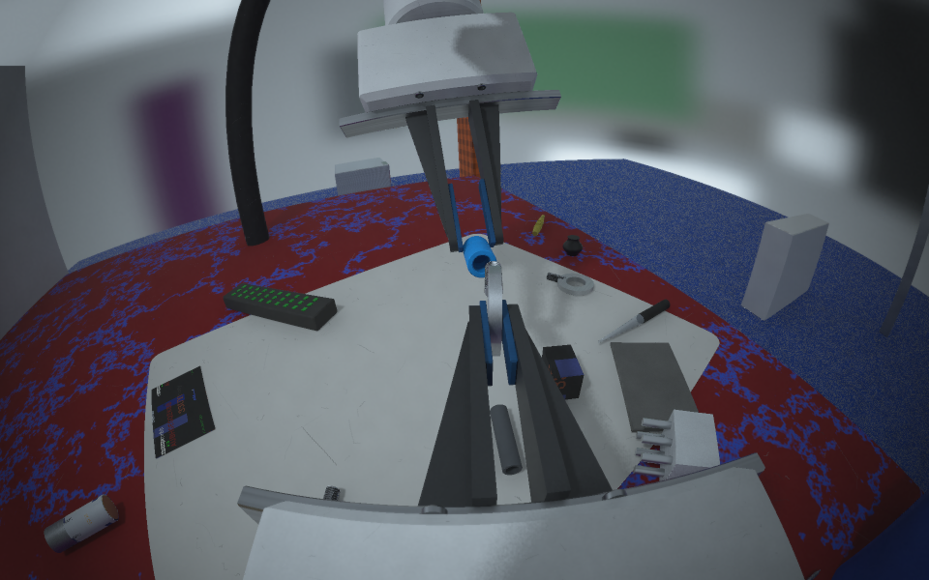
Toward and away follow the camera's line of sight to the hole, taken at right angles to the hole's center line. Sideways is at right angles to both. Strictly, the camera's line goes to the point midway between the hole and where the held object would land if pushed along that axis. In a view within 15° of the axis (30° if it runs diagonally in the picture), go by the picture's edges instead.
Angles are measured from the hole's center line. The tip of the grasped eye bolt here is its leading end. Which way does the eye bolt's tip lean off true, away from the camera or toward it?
Toward
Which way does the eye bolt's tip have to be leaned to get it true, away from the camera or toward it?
Away
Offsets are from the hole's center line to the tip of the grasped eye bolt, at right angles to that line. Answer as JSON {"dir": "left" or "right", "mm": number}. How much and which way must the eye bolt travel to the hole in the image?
{"dir": "left", "mm": 4.0}
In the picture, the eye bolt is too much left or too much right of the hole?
Too much right
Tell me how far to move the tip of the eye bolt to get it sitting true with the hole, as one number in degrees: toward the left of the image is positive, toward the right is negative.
13°
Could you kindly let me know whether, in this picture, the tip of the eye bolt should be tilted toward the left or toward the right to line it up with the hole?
The tip should be tilted toward the left.
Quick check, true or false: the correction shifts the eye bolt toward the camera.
True
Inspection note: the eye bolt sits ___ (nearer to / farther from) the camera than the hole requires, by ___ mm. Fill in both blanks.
Farther from, 2.8 mm
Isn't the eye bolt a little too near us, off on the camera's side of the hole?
No
